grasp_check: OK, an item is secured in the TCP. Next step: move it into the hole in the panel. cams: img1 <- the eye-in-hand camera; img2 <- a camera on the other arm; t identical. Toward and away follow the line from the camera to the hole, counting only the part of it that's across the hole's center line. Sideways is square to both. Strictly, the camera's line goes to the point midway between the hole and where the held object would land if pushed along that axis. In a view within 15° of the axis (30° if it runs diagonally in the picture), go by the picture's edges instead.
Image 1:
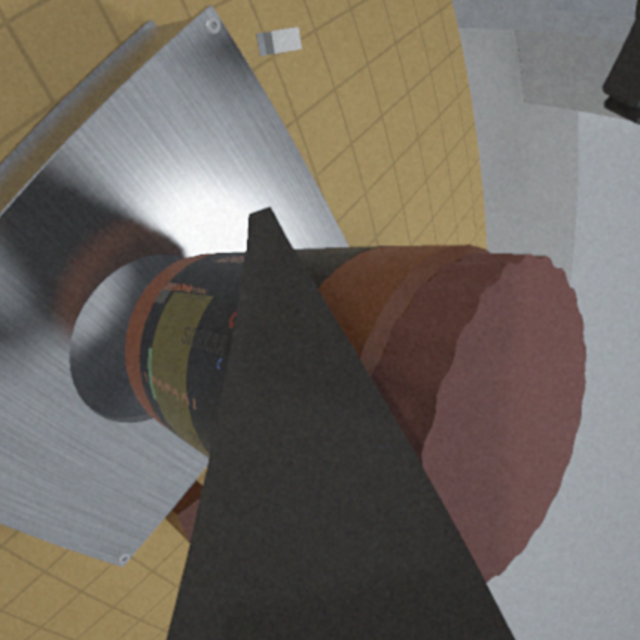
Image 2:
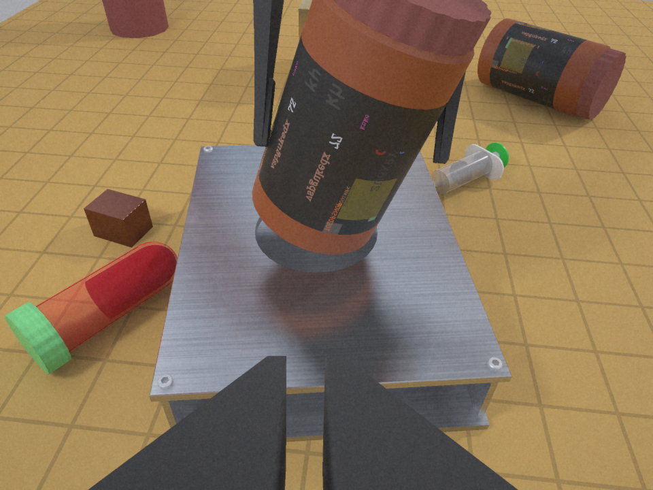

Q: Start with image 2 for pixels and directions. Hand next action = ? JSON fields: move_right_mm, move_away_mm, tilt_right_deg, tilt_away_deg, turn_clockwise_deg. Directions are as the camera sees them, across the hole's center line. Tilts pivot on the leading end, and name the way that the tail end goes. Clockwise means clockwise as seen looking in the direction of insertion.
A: {"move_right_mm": 1.7, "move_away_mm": 10.8, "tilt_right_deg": -18, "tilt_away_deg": 3, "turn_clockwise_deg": 0}
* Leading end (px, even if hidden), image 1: (211, 345)
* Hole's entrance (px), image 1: (152, 343)
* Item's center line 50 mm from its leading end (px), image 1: (305, 372)
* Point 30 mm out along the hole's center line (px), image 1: (203, 377)
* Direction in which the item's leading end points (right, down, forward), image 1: [-0.44, -0.06, 0.90]
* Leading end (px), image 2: (313, 209)
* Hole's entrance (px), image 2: (316, 229)
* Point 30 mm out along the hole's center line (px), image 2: (316, 182)
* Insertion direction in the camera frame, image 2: [-0.02, 0.75, 0.67]
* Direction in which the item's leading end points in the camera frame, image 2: [-0.33, 0.67, 0.66]
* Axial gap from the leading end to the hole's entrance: 21.7 mm
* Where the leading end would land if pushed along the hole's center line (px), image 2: (313, 242)
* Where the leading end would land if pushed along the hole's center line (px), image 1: (175, 323)
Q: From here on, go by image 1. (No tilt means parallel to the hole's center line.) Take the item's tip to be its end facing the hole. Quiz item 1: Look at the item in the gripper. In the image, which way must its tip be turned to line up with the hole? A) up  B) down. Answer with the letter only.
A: A
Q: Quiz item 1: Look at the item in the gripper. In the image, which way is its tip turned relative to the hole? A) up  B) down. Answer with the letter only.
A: B
